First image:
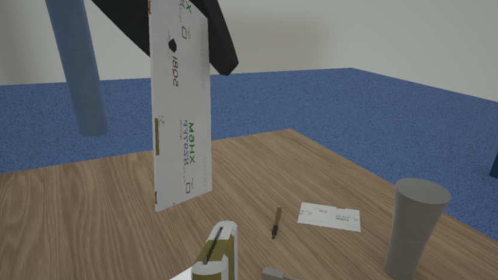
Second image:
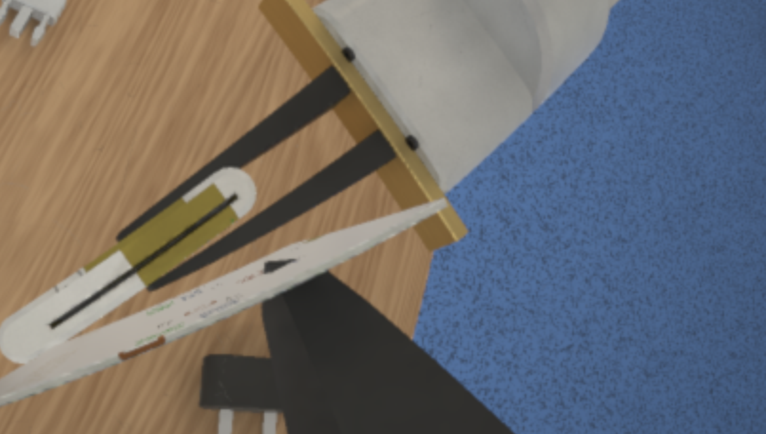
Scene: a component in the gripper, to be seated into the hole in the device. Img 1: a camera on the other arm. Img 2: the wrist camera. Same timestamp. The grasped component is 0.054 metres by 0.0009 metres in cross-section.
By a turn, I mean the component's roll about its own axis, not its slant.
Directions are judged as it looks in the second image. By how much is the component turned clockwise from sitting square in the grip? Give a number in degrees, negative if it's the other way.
-20
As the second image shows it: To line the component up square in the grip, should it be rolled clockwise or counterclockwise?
Clockwise
